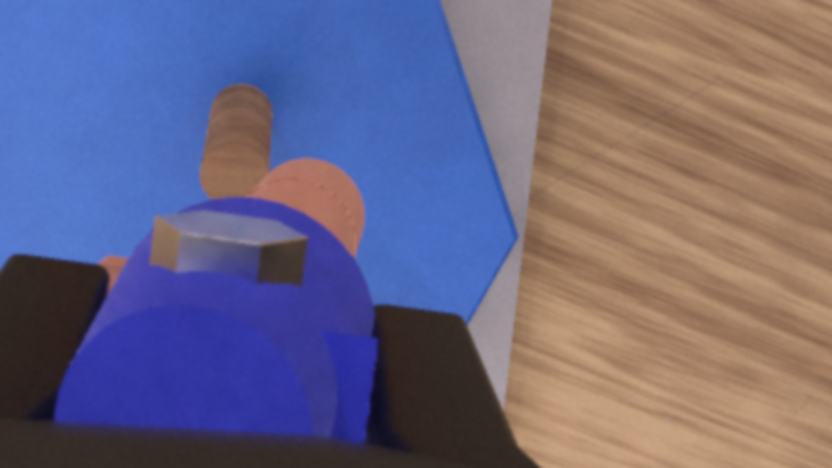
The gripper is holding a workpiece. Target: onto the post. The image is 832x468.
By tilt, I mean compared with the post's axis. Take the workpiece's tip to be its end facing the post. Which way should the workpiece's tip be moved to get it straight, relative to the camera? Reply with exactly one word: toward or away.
toward
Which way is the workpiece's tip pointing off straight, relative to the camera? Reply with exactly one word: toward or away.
away
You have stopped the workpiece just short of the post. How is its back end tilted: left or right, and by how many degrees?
Left, 6°
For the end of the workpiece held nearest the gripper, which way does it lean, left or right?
left
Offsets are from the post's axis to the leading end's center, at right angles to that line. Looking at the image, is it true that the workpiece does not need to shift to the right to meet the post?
Yes
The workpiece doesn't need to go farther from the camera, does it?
Yes, it does.
